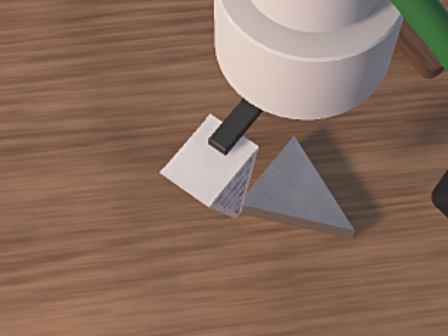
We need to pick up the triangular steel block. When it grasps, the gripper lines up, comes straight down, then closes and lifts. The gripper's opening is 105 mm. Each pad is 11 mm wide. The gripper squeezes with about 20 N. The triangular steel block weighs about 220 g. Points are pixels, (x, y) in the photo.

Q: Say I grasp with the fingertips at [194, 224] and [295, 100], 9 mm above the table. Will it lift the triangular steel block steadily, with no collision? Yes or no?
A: No
